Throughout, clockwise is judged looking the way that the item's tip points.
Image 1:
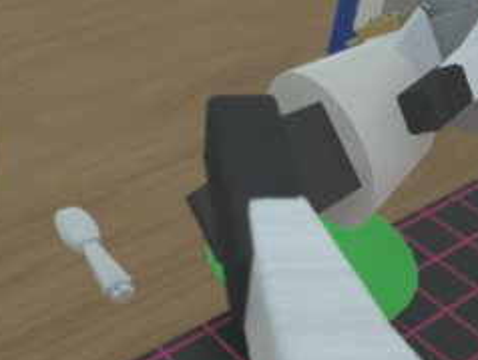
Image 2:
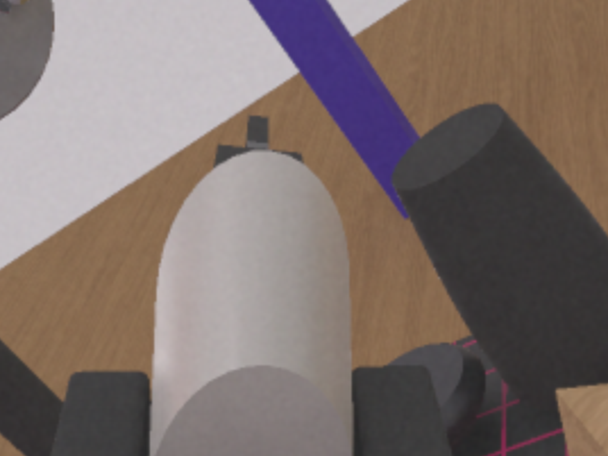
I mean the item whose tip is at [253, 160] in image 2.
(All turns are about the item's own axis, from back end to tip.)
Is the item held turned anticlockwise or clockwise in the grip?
clockwise
